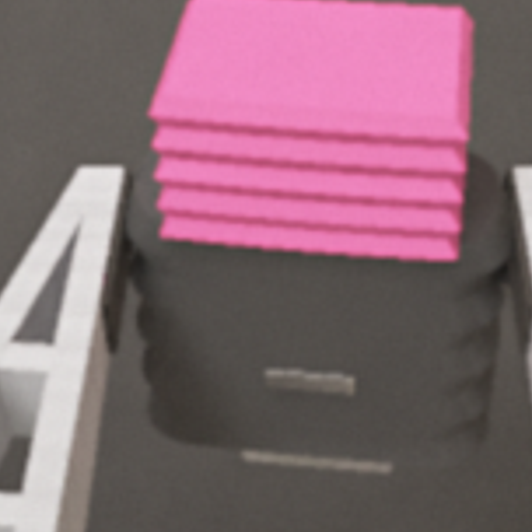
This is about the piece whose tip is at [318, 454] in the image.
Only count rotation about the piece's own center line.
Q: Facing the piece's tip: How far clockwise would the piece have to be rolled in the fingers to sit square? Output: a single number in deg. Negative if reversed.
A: 7
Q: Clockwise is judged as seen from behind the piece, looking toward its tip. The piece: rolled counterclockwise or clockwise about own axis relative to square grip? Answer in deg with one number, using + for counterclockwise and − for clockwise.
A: -7
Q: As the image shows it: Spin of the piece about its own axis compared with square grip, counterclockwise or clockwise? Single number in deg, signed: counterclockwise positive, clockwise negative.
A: -7
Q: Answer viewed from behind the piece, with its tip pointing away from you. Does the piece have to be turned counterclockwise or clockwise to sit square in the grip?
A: Counterclockwise
